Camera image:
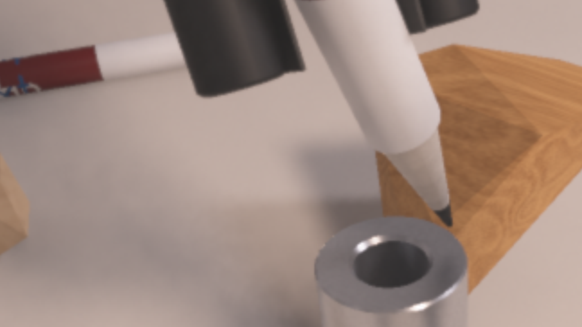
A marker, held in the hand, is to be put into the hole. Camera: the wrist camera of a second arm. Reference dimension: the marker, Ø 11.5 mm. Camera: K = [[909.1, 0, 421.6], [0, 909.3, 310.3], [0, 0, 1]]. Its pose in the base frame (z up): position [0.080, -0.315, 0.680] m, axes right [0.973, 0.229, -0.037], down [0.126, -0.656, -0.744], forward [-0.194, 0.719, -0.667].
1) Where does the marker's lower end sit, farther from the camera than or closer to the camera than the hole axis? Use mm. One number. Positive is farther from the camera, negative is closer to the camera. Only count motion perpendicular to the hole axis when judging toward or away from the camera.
4.3
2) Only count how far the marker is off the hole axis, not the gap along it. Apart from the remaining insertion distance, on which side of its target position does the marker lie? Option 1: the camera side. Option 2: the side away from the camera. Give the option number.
2
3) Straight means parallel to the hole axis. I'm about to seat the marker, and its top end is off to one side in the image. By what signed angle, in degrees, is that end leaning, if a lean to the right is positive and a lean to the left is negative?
-16°
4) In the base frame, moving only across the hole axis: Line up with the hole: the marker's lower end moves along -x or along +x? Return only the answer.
-x
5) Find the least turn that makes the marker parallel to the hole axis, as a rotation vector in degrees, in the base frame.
[-16, 13, 0]
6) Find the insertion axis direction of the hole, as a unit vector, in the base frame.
[0.00, 0.00, -1.00]
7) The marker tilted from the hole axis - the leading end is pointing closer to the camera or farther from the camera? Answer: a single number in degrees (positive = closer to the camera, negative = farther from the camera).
-13
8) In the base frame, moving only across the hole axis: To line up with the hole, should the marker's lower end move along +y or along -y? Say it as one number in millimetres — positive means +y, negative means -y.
-6.7
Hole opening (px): (390, 260)
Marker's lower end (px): (449, 224)
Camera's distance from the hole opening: 15.0 cm
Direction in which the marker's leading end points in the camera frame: [0.31, 0.54, 0.78]
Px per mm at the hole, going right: 6.1
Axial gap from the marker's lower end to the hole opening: 3.5 mm
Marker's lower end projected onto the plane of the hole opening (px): (450, 241)
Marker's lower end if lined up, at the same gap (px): (389, 243)
